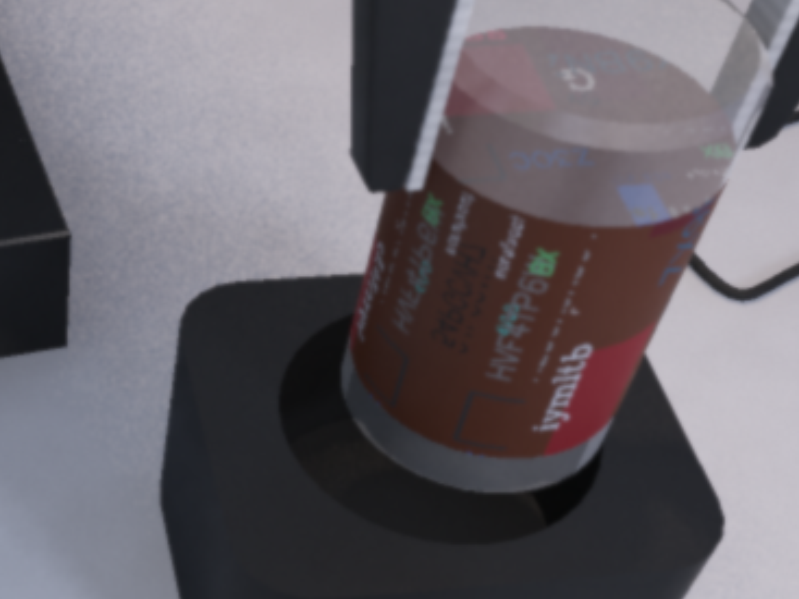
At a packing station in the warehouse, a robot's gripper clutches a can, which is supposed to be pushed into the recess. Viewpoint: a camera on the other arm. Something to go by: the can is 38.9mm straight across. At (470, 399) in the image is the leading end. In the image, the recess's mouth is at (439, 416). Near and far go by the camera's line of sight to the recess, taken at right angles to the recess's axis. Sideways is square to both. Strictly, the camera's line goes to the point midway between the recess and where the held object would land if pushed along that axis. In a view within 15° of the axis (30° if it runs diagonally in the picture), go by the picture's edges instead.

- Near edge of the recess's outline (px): (397, 532)
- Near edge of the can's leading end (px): (441, 482)
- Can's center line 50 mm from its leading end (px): (571, 116)
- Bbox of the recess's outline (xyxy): [279, 304, 602, 544]
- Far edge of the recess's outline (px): (476, 314)
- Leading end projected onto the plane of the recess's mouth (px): (464, 414)
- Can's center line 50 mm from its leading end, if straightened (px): (574, 116)
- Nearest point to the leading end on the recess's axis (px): (444, 401)
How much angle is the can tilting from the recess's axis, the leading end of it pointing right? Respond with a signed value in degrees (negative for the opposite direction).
0.3
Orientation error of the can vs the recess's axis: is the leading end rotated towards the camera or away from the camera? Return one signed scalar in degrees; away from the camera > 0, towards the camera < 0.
0.2
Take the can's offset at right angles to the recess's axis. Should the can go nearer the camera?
Yes
